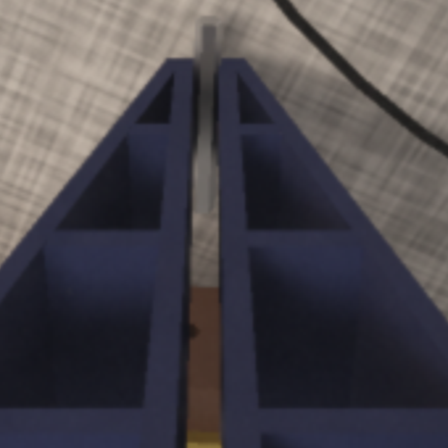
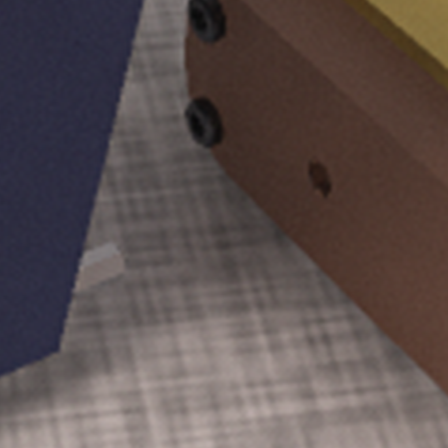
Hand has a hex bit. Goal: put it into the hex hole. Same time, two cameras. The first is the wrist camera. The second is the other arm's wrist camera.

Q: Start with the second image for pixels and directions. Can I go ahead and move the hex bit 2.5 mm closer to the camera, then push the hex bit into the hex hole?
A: No. Roll the hex bit 3° clockwise, as seen from its rear end. Then make that move, and guide it straight in.

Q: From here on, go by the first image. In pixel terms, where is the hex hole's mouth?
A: x=188, y=330

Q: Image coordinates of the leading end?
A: x=202, y=208

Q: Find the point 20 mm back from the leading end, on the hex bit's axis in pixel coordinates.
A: x=206, y=101

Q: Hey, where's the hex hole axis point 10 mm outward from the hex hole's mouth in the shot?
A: x=189, y=284

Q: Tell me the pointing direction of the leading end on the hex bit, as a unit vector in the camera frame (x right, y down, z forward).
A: [-0.03, 0.89, 0.45]

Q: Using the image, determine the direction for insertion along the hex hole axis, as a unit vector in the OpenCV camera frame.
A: [-0.03, 0.89, 0.45]

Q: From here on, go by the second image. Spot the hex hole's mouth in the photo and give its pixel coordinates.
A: x=319, y=177

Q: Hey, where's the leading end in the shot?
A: x=119, y=259

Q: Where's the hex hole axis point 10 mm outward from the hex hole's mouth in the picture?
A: x=242, y=209

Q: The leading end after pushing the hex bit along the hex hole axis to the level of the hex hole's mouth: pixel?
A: x=309, y=181

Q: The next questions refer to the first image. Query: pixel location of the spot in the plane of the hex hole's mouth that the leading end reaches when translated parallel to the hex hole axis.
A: x=199, y=324
